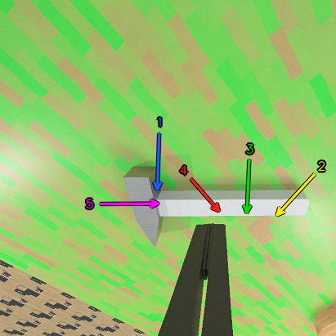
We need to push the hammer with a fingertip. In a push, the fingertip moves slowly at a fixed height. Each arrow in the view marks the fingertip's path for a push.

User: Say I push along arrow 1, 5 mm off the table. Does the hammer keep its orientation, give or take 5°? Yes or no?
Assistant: No
